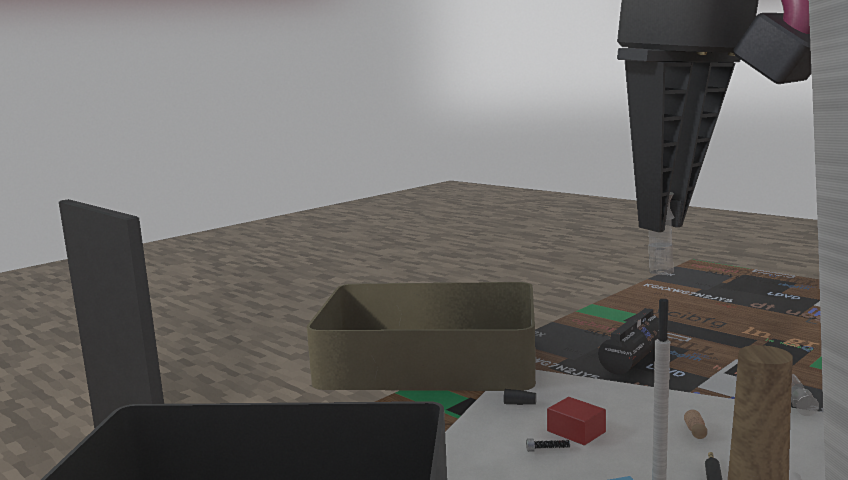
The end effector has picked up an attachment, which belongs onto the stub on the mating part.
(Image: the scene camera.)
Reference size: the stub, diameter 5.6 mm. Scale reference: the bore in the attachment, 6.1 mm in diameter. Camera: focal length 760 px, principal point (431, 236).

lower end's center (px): (661, 272)
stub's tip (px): (663, 299)
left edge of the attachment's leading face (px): (649, 272)
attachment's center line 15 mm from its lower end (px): (660, 247)
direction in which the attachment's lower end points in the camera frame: [0.09, 0.98, 0.19]
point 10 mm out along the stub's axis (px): (664, 283)
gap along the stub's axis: 21.9 mm
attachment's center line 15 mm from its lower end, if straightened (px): (662, 247)
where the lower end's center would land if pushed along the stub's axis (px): (660, 307)

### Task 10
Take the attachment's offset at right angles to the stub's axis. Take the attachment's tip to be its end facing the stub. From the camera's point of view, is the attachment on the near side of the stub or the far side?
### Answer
The near side.

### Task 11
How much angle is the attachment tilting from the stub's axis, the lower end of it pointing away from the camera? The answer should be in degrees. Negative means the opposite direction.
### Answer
-1

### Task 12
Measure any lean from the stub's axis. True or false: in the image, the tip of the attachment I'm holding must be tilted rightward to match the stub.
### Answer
False

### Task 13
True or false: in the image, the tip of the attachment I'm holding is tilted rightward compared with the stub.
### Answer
True
